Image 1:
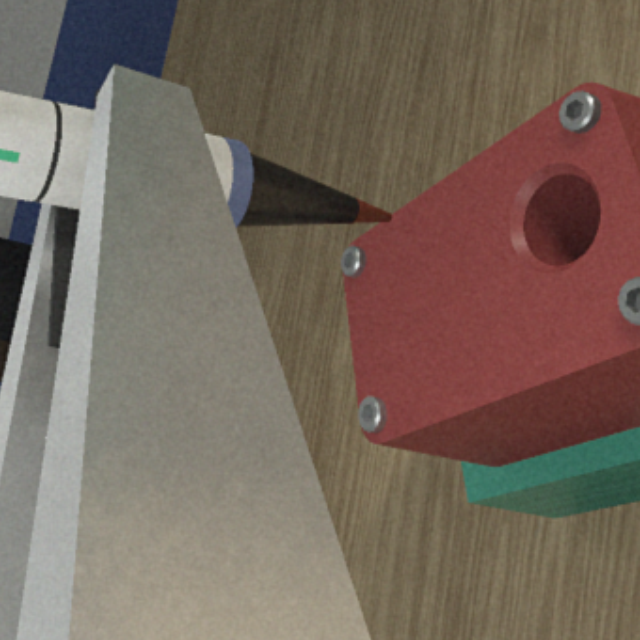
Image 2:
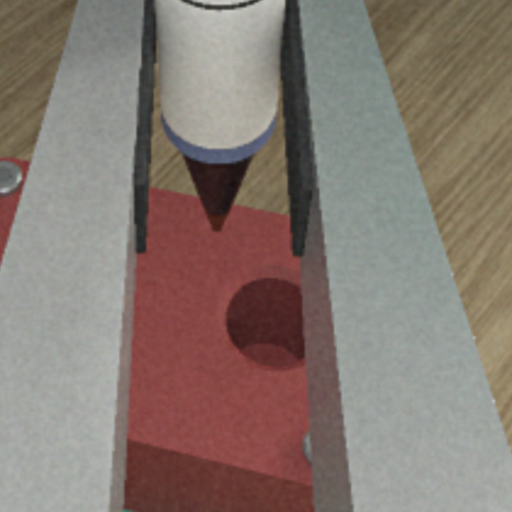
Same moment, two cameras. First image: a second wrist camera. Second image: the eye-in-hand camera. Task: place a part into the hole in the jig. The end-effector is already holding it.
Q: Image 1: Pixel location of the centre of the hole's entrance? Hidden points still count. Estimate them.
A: (552, 217)
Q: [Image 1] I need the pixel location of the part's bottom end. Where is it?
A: (389, 217)
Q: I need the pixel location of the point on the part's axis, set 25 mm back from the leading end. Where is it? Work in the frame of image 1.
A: (259, 192)
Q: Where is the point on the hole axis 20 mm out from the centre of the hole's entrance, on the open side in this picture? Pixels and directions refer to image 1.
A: (454, 189)
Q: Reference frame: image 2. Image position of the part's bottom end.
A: (216, 227)
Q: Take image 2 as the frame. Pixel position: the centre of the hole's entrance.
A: (273, 316)
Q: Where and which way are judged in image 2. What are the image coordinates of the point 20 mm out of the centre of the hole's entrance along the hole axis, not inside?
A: (281, 250)
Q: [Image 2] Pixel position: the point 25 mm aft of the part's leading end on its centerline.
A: (218, 136)
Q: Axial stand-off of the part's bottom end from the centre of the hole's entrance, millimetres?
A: 25.5 mm
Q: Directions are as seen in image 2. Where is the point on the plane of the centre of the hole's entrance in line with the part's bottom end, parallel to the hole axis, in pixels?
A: (212, 313)
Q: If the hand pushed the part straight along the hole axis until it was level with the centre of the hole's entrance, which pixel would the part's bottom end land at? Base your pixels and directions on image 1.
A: (512, 250)
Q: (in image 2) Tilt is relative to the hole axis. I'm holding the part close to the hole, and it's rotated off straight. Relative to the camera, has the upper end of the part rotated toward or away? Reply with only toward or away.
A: toward
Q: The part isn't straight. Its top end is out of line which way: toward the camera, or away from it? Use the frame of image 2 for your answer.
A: toward
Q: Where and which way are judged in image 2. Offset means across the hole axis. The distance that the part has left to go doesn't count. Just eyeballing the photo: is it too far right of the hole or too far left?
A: It's too far left.
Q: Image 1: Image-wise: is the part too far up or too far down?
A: Too far down
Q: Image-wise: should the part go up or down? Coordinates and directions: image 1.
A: Up
